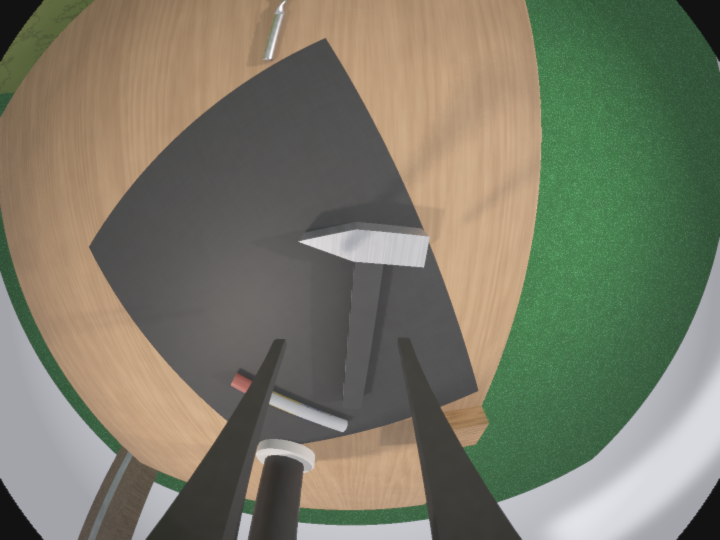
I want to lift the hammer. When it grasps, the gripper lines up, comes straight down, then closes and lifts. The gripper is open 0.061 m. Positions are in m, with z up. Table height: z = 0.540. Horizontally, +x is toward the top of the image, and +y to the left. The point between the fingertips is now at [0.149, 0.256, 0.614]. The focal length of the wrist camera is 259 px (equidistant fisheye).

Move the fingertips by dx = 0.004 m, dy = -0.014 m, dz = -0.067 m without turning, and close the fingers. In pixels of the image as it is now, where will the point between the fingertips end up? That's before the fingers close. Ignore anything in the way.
[363, 281]

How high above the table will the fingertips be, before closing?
0.007 m

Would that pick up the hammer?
Yes.

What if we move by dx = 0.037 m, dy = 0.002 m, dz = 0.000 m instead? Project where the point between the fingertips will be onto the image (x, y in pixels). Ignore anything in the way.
[334, 281]

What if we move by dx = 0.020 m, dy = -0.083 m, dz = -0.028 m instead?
[473, 283]

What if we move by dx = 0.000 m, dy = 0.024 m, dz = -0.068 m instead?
[314, 285]

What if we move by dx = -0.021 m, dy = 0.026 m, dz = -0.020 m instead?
[304, 347]
